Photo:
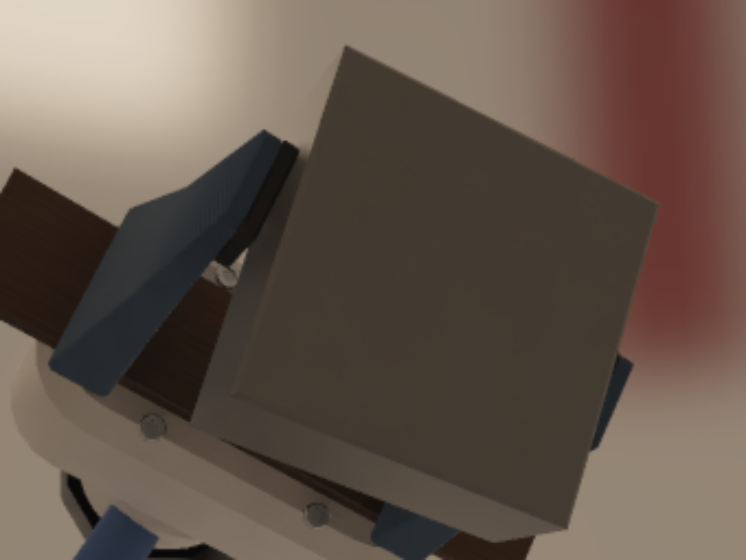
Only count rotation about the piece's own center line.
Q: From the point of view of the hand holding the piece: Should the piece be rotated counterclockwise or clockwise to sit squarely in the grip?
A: counterclockwise
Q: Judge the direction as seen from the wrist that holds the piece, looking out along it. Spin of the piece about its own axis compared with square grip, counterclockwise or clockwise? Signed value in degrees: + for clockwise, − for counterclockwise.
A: +8
